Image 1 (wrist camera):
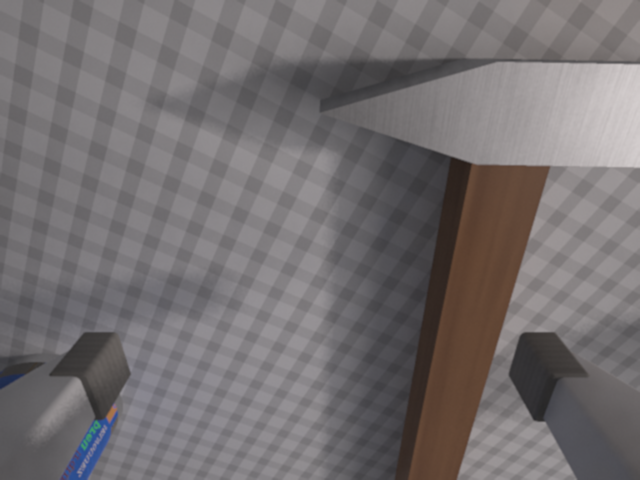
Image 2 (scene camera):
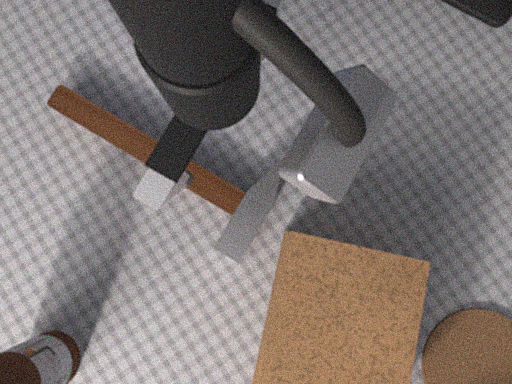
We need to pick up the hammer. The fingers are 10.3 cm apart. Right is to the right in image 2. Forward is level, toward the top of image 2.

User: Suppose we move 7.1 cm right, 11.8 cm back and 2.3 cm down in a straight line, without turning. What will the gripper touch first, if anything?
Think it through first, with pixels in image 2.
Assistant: Path of the gripper's tip: [220, 113] to [311, 268]
Height above the table: 4.3 cm to 2.0 cm
After 11.4 cm, a finger hits the box at [273, 322].
Answer: The box
